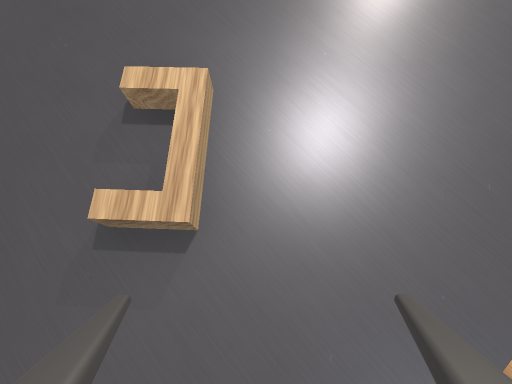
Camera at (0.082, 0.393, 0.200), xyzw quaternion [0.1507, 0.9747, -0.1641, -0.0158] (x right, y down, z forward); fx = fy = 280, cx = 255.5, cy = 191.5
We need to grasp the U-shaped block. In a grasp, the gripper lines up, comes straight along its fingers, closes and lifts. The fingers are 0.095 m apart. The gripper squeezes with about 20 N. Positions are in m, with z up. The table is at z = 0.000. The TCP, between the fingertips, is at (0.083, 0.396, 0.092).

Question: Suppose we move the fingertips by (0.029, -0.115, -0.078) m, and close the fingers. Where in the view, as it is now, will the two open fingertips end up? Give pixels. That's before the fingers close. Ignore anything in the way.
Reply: (114, 149) and (240, 148)

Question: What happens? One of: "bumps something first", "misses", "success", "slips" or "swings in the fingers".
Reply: success
